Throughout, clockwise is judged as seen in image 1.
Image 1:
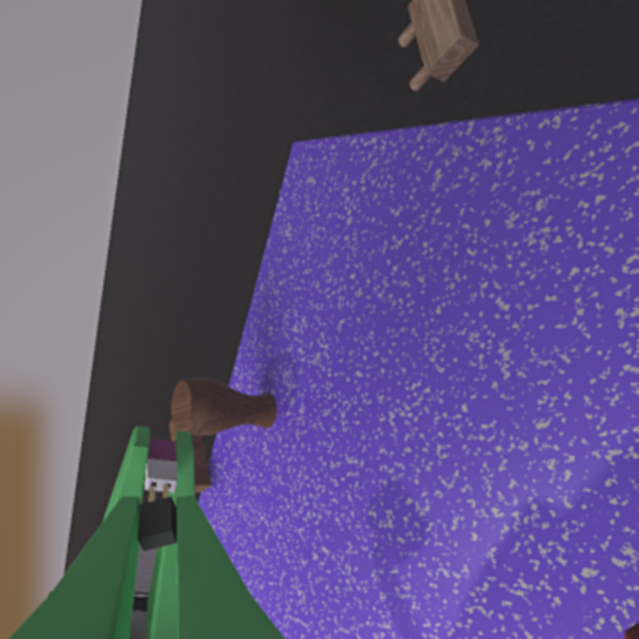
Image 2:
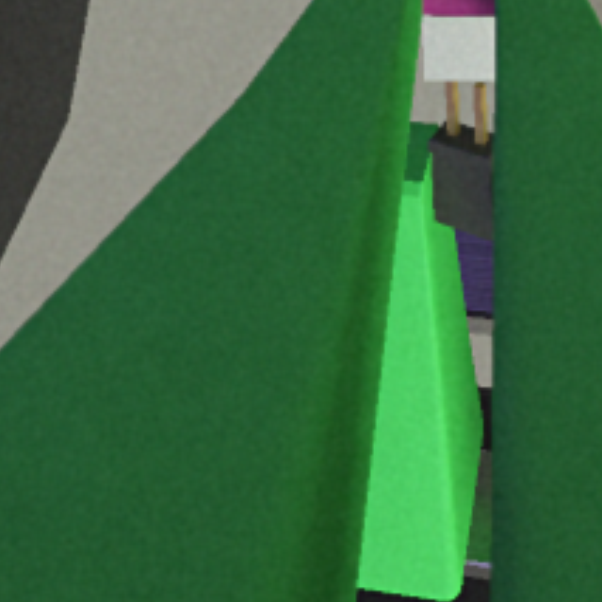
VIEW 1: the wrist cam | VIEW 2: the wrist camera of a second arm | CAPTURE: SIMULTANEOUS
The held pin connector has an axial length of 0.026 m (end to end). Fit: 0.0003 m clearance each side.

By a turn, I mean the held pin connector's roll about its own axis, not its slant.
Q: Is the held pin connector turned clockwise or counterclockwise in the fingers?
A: counterclockwise
